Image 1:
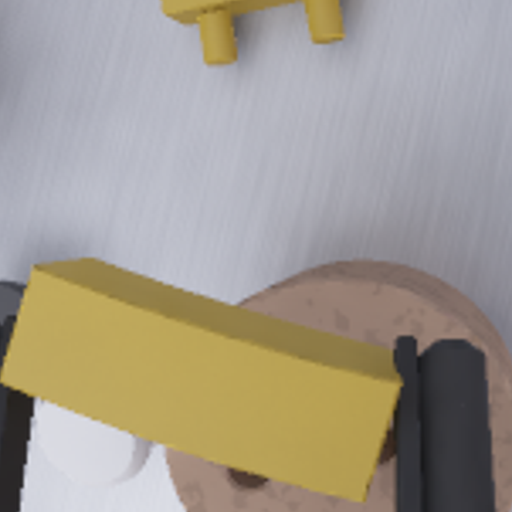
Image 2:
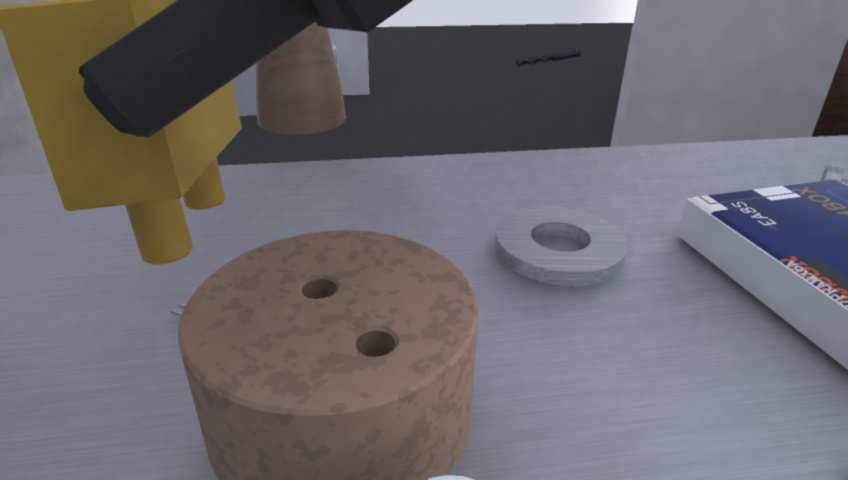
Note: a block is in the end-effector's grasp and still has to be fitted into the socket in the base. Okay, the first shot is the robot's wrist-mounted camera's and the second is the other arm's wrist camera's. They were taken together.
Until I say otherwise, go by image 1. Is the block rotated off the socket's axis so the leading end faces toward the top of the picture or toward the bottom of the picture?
Down

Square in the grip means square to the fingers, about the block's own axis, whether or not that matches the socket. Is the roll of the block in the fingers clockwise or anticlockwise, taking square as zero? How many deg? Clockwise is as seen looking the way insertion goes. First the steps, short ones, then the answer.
Across its leading end, its midline runs from (134, 311) to (336, 374)
Square in the fingers, that would run from (130, 338) to (340, 347)
So it's rolled about 16° clockwise
=> 16° clockwise

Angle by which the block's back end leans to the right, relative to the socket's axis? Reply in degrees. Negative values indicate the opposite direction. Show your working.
Leading end at (234, 344)
30 mm back along its center line: (203, 379)
If it were straight, that would be at (165, 386)
The difference has a component of 37.1 px to the right
At about 7.97 px/mm, that's 37.1 / 7.97 = 4.7 mm
Its back end leans asin(4.7 / 30) = 9° that way, so its leading end points to the left
=> 9

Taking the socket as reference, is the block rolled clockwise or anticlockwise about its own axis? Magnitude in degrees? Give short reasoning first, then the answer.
Across its leading end, its midline runs from (134, 311) to (336, 374)
Matched to the socket, that would run from (134, 365) to (336, 320)
So it's rolled about 31° clockwise
=> 31° clockwise

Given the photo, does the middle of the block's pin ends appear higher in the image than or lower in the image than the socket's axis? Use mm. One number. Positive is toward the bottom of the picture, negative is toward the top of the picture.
-27.9

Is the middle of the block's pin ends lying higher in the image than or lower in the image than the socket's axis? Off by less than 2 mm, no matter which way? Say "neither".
Higher

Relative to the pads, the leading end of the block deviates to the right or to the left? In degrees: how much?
0°
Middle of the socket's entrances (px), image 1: (310, 458)
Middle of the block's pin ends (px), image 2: (189, 227)
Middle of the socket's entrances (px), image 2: (345, 311)
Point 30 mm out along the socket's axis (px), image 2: (336, 192)
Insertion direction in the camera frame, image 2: [-0.01, 0.86, 0.51]
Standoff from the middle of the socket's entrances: 30.5 mm
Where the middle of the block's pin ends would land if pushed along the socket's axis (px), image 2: (218, 357)
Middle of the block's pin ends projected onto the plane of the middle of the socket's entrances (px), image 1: (280, 315)

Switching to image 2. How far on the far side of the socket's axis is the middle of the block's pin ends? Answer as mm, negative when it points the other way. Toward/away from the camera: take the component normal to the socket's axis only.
-7.9
